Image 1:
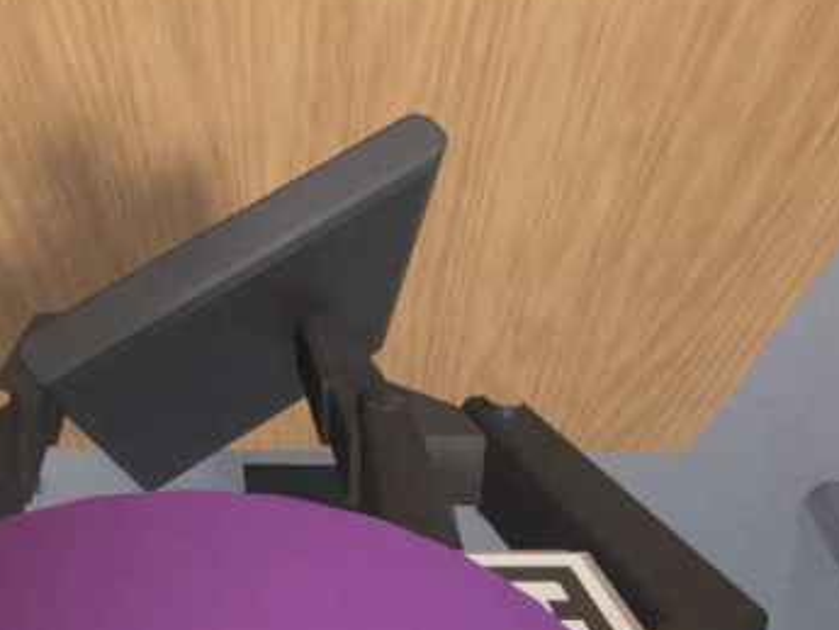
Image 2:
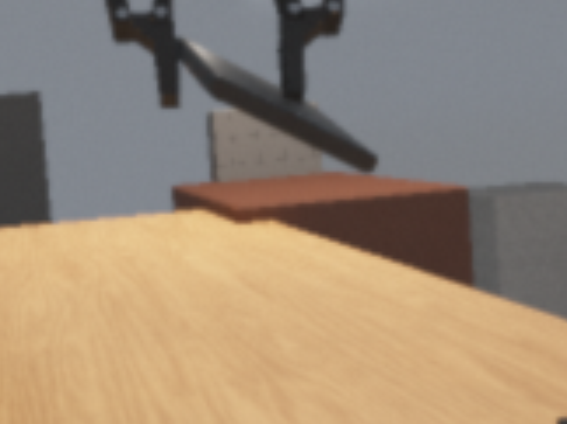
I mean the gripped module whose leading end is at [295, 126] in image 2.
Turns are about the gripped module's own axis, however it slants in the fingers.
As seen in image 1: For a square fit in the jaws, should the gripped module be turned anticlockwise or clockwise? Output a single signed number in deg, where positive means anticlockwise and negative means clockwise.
-29

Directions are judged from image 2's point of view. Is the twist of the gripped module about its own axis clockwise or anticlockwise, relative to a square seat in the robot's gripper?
clockwise

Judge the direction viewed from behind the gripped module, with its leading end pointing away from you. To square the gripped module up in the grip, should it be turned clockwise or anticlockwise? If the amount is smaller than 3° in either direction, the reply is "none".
clockwise

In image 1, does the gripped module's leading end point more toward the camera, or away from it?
away

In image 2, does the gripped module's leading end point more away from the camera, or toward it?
toward
